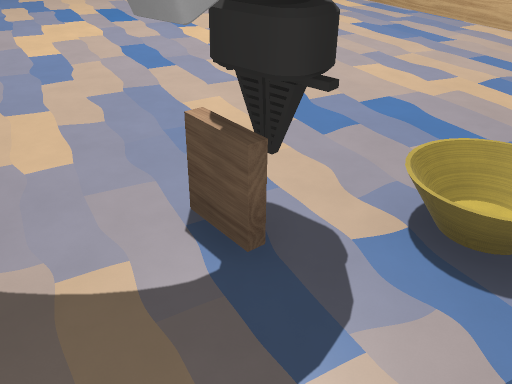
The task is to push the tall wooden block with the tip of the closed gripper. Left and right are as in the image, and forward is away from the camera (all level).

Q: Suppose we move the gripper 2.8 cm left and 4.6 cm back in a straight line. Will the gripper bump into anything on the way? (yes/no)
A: yes
